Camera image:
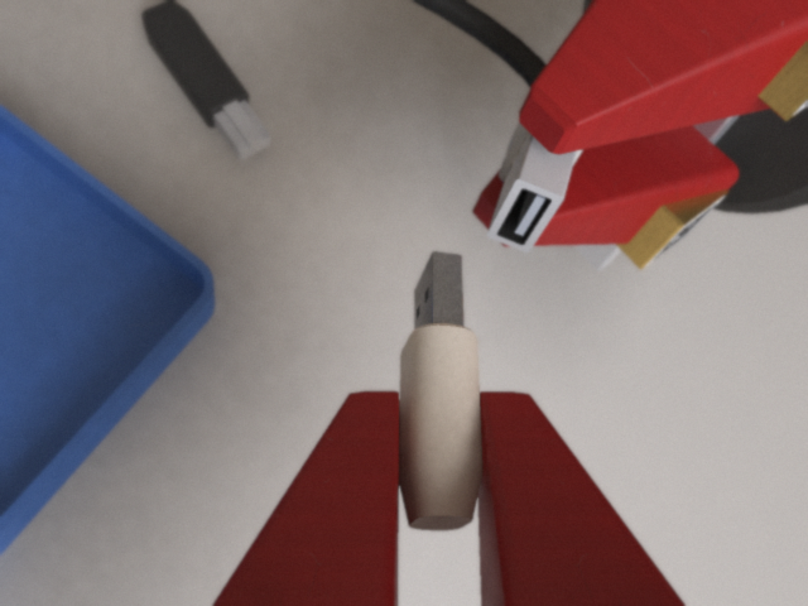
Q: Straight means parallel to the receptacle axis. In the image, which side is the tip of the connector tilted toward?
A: Left

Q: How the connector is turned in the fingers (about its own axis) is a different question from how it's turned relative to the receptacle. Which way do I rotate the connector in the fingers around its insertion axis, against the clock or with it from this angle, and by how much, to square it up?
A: Against the clock, 13°

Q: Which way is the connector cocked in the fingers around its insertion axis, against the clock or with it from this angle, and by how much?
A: With the clock, 13°

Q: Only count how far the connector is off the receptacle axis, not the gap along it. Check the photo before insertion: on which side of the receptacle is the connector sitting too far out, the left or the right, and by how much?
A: The left, 9.8 mm

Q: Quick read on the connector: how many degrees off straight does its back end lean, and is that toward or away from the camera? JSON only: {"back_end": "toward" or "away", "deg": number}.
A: {"back_end": "away", "deg": 2}

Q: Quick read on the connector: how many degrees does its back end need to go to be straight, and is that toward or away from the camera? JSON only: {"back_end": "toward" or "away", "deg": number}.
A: {"back_end": "toward", "deg": 2}

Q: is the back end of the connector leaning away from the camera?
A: yes

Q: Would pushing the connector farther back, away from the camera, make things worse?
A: Yes

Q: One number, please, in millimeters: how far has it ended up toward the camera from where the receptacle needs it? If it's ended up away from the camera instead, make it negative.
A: -4.1 mm

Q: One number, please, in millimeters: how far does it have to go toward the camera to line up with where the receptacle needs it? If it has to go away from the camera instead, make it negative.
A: +4.1 mm
